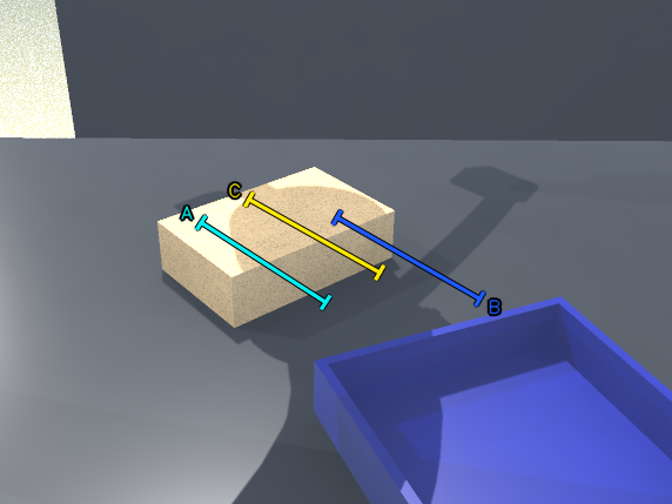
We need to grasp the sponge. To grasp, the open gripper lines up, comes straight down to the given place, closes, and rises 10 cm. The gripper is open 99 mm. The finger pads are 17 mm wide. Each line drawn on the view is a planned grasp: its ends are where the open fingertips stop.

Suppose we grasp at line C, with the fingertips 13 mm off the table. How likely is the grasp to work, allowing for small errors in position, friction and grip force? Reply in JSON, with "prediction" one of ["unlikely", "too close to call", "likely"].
{"prediction": "likely"}
